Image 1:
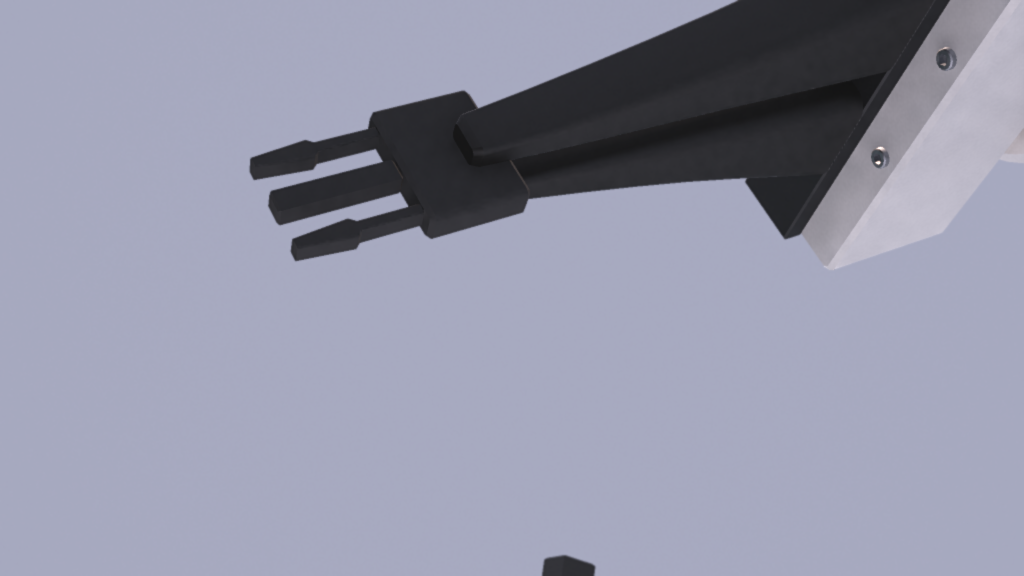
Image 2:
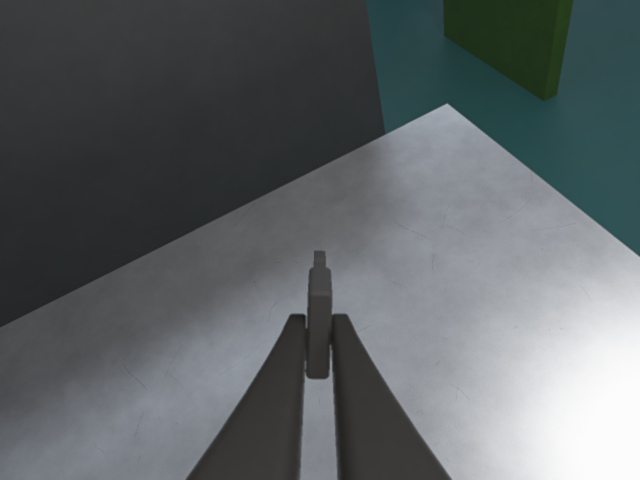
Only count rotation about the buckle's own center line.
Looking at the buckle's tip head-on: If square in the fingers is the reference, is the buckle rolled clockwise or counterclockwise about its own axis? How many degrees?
2° counterclockwise

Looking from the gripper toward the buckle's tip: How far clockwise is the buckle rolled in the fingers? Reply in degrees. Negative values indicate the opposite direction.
2
